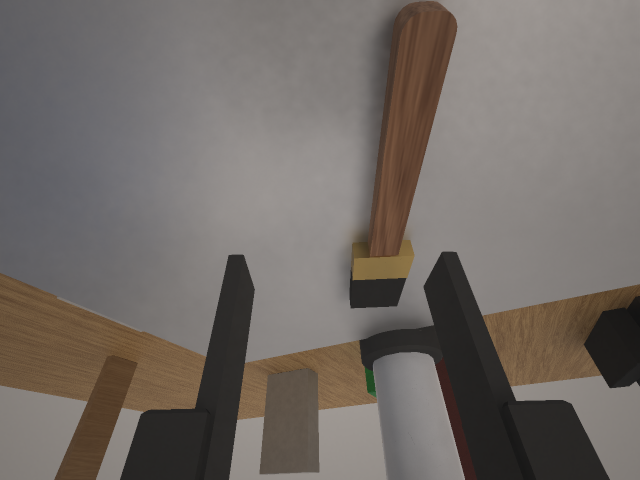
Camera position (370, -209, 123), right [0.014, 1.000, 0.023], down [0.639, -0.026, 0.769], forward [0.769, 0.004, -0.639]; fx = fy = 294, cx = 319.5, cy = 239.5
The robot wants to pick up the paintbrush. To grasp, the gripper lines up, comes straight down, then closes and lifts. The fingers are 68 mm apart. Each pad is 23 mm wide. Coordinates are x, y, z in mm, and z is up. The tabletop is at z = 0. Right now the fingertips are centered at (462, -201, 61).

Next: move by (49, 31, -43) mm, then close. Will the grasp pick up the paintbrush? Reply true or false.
false

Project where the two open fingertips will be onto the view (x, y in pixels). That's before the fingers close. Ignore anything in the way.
(327, 255) and (441, 253)

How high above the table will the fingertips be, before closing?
18 mm

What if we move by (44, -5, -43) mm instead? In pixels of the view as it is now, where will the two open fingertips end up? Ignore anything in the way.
(265, 250) and (381, 248)

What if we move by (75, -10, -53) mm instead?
(267, 267) and (366, 266)

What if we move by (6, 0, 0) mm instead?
(253, 278) and (426, 276)

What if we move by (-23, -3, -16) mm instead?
(235, 196) and (429, 194)

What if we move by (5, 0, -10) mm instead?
(255, 257) and (420, 254)

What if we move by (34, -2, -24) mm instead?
(264, 268) and (396, 266)

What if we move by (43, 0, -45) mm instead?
(274, 247) and (390, 245)

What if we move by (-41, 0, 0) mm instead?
(220, 185) and (472, 183)
